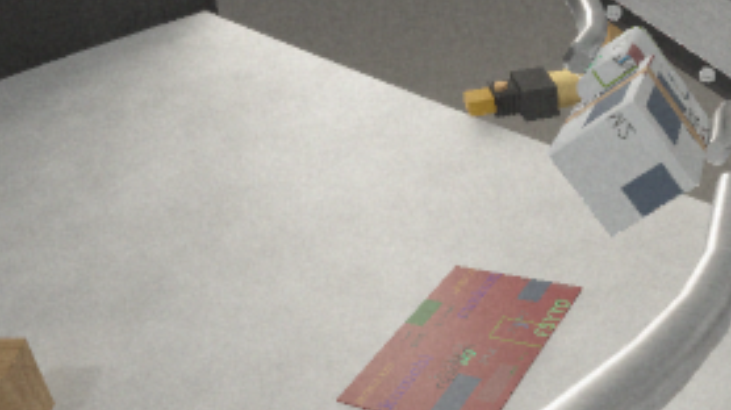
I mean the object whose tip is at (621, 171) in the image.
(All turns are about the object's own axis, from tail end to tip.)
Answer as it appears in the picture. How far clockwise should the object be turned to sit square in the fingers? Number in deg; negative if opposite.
-21
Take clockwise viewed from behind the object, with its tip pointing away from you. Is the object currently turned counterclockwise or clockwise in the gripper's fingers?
counterclockwise
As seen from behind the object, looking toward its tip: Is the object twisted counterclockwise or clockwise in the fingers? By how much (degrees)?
21° counterclockwise
